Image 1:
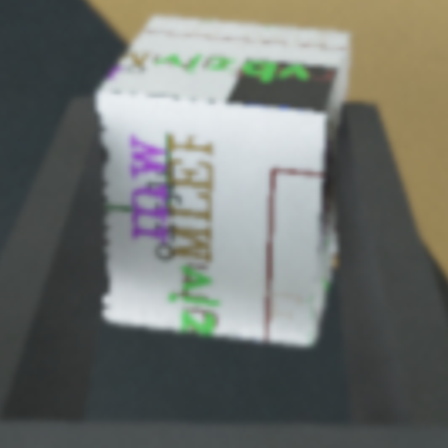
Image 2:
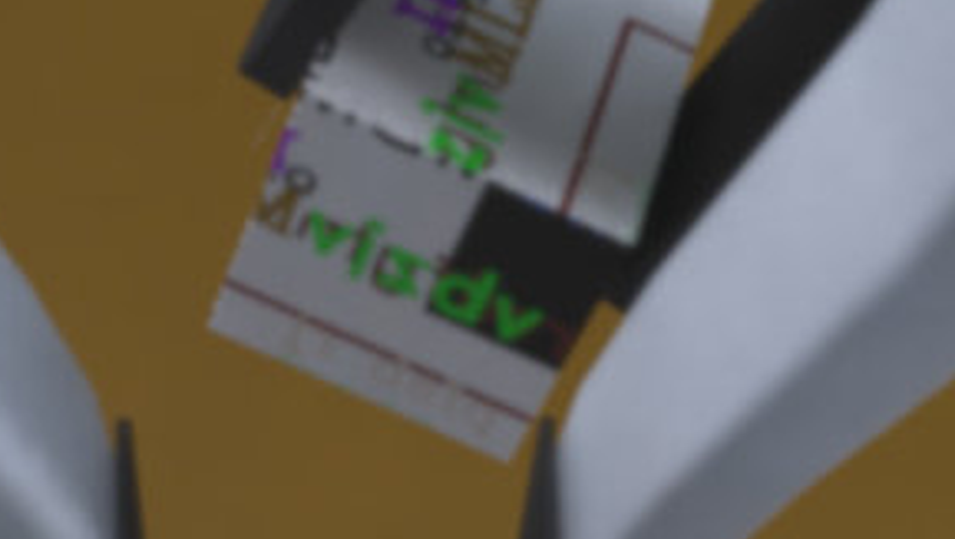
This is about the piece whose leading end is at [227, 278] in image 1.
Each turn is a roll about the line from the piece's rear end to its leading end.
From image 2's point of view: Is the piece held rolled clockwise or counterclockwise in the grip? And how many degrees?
counterclockwise, 10°
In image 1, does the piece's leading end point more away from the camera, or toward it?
away
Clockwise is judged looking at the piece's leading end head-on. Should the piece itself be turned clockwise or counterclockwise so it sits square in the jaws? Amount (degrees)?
clockwise, 10°
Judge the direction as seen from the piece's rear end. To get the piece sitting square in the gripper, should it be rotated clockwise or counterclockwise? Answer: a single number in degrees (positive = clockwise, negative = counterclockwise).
-10
